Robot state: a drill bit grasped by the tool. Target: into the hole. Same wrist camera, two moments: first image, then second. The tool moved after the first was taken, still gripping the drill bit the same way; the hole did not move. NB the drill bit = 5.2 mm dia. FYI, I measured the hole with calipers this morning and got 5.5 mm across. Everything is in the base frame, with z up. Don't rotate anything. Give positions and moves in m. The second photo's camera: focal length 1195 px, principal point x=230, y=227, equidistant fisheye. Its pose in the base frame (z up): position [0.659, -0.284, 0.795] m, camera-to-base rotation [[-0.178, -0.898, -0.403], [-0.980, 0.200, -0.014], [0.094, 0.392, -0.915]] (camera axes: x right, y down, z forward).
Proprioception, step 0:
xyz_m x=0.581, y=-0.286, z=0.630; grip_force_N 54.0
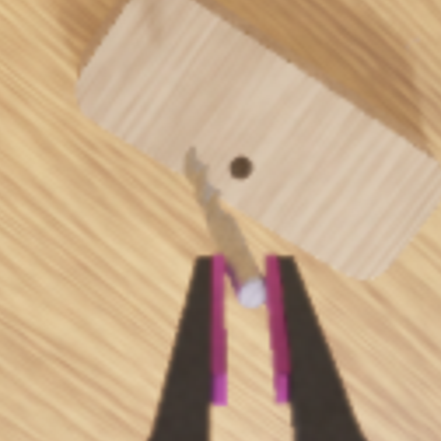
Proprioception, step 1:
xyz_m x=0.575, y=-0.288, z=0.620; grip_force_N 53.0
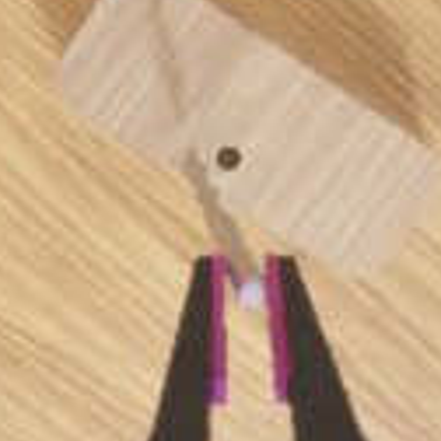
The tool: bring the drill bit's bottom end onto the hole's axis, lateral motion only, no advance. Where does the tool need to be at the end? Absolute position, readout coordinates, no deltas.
x=0.571, y=-0.295, z=0.620

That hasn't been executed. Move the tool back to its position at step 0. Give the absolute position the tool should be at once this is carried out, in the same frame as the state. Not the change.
x=0.581, y=-0.286, z=0.630
